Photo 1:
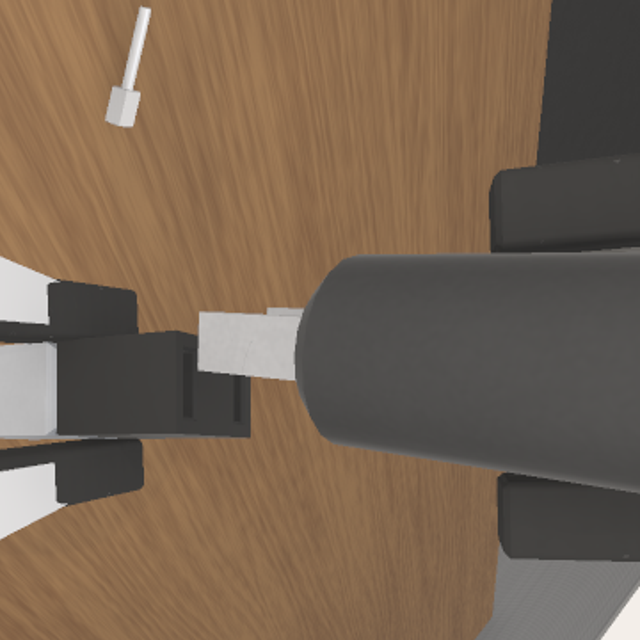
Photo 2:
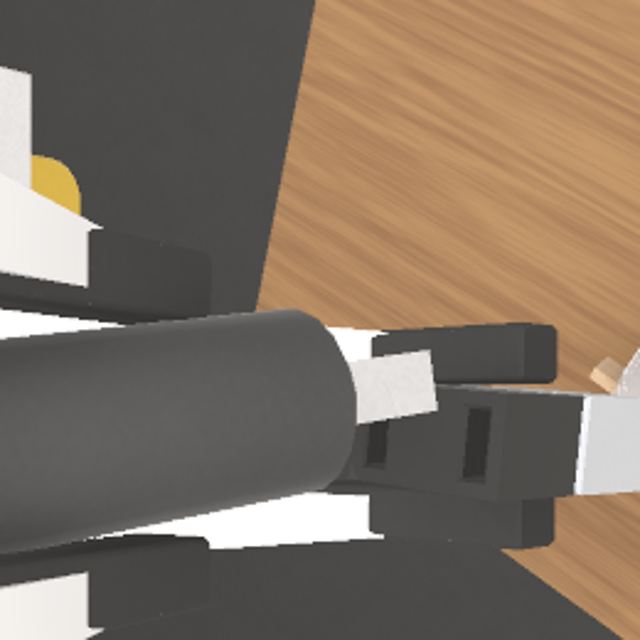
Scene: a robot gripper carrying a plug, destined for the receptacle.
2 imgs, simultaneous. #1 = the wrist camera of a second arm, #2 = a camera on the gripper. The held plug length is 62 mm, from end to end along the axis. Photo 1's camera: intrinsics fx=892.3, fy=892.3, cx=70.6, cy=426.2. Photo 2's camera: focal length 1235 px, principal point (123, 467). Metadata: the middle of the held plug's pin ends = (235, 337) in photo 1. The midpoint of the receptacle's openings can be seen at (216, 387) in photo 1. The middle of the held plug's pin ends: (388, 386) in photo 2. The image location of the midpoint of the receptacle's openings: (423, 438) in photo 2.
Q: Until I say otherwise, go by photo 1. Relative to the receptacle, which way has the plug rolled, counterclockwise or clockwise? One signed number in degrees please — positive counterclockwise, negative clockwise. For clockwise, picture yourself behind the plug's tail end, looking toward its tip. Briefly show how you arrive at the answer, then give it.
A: Across its tip, its midline runs from (234, 365) to (236, 309)
Matched to the receptacle, that would run from (231, 365) to (239, 309)
So it's rolled about 10° counterclockwise
Final answer: 10
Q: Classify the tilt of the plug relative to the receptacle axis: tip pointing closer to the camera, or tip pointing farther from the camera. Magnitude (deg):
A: farther, 11 degrees
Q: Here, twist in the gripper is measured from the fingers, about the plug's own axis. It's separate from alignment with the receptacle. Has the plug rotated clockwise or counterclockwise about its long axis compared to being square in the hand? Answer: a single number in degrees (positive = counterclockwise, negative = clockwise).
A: 4
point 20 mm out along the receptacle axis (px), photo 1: (388, 380)
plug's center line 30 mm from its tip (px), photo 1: (508, 356)
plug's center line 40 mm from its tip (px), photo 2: (70, 435)
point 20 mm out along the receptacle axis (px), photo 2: (307, 438)
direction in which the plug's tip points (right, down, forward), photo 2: [0.84, -0.15, 0.52]
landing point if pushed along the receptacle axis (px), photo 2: (408, 386)
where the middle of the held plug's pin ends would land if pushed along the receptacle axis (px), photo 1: (206, 339)
